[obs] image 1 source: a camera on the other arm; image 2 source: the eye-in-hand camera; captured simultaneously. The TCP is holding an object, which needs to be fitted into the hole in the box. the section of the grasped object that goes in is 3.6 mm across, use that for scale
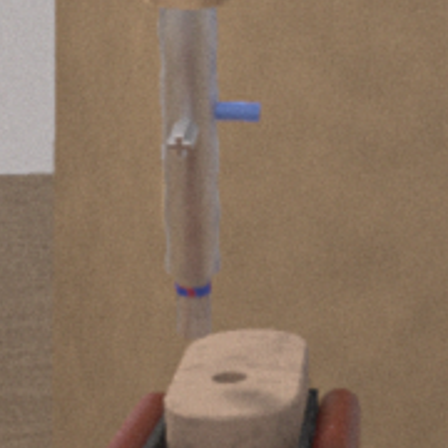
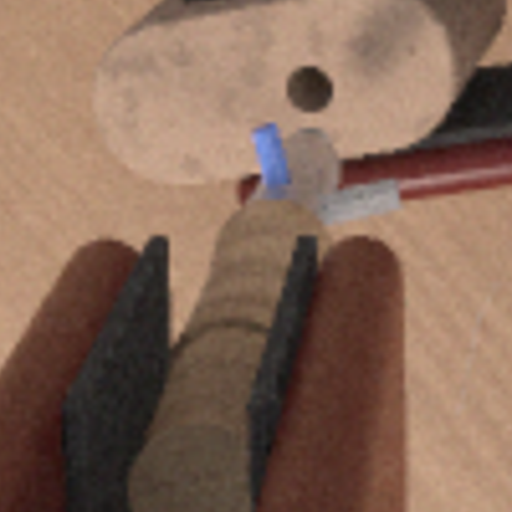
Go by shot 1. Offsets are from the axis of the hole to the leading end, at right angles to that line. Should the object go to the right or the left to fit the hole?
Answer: It should go to the right.
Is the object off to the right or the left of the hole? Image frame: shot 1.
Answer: It's off to the left.
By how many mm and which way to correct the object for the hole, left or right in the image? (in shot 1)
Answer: 3.4 mm right
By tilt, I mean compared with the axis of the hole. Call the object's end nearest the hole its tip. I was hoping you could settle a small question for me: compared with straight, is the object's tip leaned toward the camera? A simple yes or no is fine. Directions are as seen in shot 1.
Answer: No
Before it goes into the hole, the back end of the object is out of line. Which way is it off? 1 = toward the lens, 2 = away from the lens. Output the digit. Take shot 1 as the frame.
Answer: 1
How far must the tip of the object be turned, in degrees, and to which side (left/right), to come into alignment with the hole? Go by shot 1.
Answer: 2 degrees, right
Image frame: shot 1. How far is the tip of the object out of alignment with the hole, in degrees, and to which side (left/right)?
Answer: 2 degrees, left
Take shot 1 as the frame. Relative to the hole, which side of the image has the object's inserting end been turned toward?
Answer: Left
